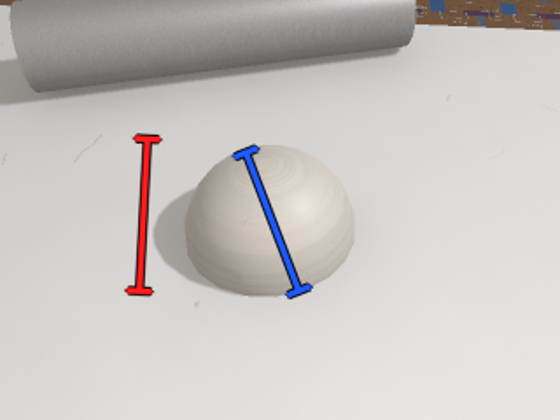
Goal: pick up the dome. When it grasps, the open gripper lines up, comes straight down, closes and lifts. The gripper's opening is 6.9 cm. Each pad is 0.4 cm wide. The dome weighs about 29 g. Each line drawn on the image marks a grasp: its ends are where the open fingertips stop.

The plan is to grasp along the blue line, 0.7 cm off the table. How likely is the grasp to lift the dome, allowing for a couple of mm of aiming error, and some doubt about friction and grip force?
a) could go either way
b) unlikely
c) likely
c
